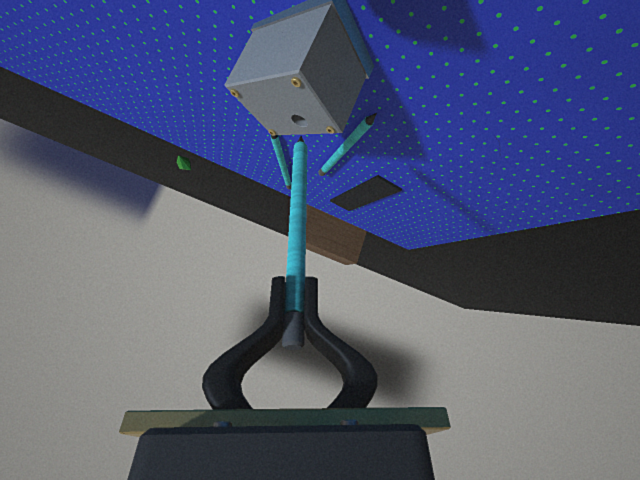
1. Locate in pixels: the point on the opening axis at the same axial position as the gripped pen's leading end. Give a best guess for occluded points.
x=294, y=132

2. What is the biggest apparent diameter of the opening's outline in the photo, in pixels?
18

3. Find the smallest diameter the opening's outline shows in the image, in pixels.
9

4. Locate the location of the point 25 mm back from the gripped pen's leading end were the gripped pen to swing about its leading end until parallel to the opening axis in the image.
x=285, y=169

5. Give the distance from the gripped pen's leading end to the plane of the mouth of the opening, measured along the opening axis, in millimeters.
8.8

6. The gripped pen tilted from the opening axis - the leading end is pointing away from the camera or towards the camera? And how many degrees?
30° away

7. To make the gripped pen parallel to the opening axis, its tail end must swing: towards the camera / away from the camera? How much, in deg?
30° away

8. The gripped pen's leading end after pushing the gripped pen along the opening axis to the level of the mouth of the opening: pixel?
x=306, y=124

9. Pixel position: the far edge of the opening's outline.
x=297, y=125

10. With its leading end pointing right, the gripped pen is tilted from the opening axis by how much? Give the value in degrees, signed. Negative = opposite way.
-12

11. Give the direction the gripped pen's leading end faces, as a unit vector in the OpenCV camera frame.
[-0.02, -0.80, 0.60]

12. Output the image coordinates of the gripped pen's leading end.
x=301, y=136

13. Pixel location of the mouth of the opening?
x=299, y=121

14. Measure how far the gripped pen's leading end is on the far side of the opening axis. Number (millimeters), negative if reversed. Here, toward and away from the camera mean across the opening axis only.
0.1

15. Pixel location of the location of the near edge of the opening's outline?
x=301, y=116
